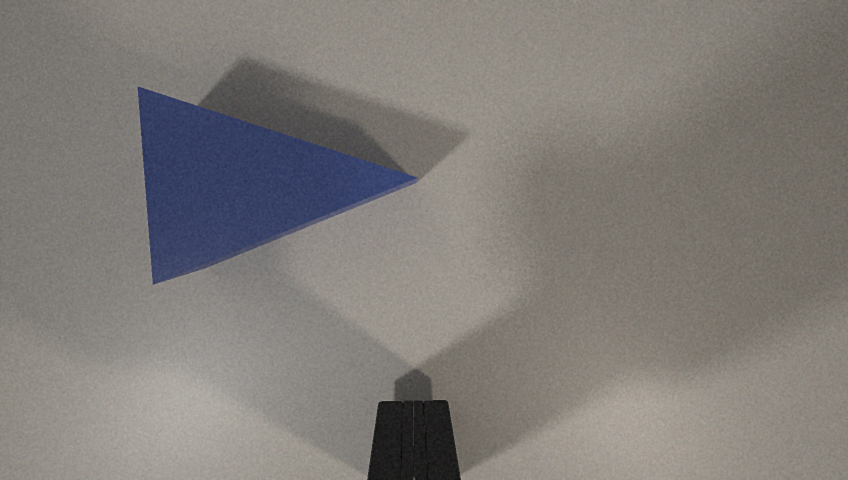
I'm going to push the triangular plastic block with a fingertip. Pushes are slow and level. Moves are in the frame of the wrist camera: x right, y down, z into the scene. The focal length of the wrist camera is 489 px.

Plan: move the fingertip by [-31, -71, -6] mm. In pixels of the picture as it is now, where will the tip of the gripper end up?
[270, 136]

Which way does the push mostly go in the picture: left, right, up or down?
up

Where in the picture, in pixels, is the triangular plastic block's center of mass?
[256, 186]

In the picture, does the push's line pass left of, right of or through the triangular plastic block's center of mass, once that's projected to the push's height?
Right of it

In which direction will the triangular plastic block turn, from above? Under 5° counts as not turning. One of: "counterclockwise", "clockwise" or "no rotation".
counterclockwise

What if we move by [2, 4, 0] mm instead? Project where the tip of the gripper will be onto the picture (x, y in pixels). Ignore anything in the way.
[421, 464]
